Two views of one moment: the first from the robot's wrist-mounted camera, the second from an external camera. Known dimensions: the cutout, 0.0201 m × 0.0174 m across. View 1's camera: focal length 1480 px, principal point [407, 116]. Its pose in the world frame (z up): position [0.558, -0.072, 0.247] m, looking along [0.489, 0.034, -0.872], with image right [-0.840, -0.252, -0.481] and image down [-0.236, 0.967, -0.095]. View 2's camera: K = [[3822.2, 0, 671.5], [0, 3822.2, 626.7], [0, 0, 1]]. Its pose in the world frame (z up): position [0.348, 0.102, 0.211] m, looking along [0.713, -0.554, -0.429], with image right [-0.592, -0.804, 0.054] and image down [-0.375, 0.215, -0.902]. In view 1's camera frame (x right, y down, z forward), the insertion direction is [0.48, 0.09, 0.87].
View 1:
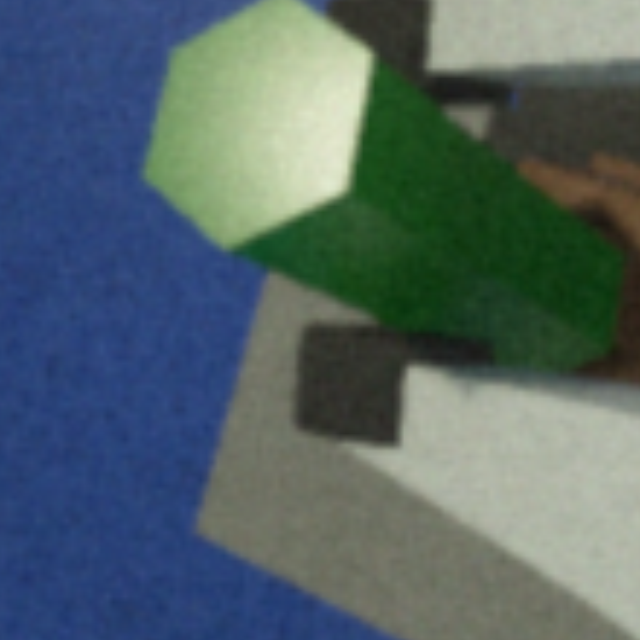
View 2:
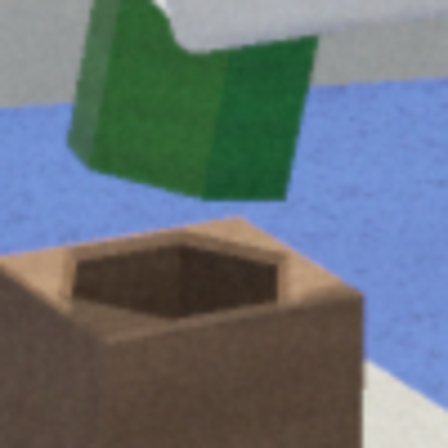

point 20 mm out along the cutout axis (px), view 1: [496, 295]
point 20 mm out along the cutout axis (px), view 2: [175, 47]

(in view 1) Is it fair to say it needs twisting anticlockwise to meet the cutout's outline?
No

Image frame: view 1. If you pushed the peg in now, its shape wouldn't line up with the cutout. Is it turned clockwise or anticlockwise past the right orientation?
It's turned anticlockwise past it.
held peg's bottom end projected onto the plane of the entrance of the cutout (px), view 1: [573, 293]

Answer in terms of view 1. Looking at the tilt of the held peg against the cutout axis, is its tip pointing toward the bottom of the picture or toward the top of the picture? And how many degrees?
13 deg down

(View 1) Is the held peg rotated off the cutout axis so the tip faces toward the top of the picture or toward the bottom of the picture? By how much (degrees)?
13 deg down
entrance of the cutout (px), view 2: [176, 273]

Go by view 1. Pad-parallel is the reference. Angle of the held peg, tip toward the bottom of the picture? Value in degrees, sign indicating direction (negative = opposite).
13
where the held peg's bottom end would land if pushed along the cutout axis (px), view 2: [175, 273]
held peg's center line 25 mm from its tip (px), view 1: [441, 233]

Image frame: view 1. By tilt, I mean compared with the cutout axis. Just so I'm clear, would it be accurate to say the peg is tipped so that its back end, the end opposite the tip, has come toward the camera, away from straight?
Yes

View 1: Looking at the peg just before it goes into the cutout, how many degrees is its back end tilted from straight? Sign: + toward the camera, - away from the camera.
+3°
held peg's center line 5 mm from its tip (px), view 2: [186, 115]
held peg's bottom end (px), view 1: [540, 294]
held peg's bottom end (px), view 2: [175, 173]
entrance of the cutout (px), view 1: [574, 293]
